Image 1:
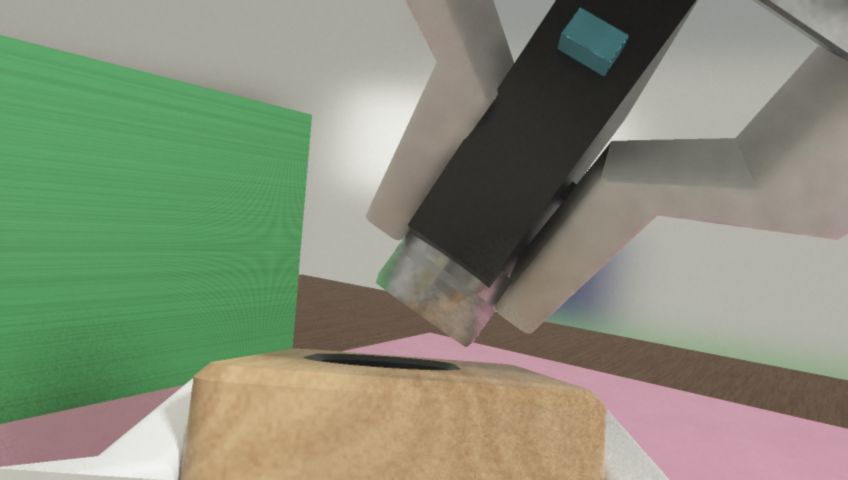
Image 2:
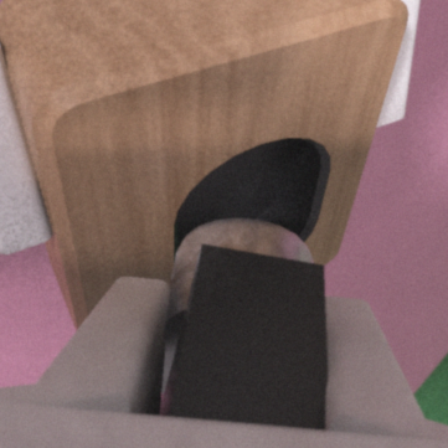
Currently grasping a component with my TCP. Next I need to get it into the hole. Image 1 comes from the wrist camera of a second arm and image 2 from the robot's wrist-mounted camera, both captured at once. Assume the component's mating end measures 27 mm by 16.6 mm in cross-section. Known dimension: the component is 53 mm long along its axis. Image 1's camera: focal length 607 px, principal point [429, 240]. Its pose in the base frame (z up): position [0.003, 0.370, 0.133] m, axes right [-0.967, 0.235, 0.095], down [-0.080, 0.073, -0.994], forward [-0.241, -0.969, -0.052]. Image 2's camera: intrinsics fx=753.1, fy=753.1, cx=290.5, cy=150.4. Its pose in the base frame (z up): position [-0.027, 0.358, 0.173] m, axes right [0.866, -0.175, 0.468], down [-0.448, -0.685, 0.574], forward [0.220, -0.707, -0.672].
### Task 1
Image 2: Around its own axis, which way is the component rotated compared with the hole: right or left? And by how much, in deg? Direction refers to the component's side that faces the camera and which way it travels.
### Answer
right, 7.6 degrees

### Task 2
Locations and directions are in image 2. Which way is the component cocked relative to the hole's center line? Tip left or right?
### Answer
right

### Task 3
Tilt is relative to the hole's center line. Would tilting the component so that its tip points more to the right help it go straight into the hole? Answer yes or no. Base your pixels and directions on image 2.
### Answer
no

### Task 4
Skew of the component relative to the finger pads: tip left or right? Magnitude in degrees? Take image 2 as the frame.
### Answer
0.0 degrees

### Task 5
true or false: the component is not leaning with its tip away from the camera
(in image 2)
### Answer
false

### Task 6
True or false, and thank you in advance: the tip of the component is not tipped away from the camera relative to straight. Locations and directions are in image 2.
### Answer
False

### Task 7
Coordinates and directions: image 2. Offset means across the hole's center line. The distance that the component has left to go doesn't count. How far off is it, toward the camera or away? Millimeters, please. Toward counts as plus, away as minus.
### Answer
+1.7 mm

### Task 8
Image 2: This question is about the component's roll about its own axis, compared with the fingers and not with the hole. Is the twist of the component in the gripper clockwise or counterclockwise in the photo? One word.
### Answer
clockwise

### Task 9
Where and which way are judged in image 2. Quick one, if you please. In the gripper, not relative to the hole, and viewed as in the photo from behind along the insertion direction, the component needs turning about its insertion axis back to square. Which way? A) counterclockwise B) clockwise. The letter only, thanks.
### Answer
A

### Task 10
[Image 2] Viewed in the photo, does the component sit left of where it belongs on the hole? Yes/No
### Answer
Yes

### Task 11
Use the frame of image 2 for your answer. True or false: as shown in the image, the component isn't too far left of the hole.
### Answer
False
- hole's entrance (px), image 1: [383, 360]
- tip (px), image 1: [423, 316]
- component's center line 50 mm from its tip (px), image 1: [604, 60]
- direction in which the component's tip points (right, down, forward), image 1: [-0.58, 0.81, -0.10]
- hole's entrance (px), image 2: [252, 222]
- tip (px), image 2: [238, 279]
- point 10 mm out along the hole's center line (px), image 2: [287, 283]
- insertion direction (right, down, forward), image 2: [-0.47, -0.71, 0.52]
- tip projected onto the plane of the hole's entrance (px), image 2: [214, 236]
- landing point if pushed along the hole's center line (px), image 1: [419, 363]

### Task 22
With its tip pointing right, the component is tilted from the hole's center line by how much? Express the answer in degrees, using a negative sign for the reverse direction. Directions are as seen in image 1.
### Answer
-31.1
